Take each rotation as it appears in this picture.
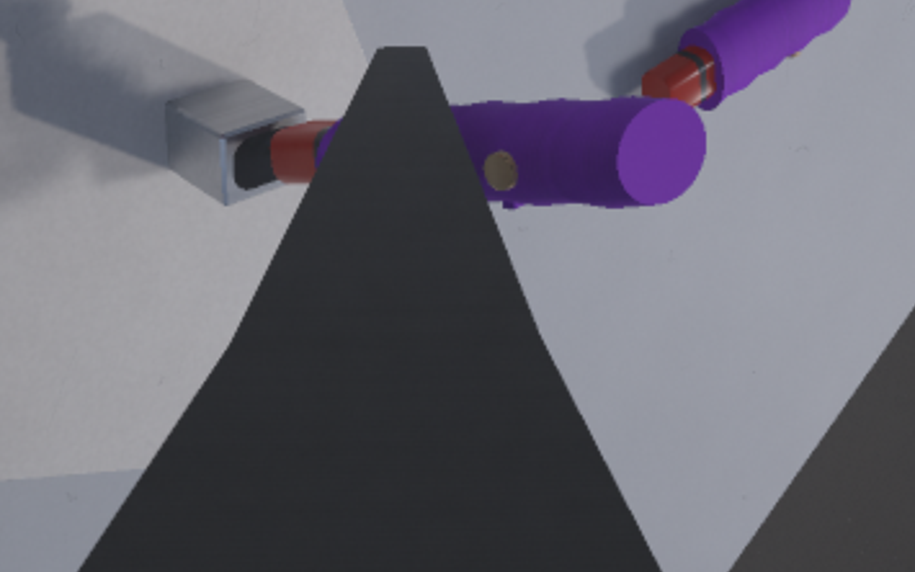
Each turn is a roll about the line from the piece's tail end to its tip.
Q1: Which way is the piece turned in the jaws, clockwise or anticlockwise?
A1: clockwise
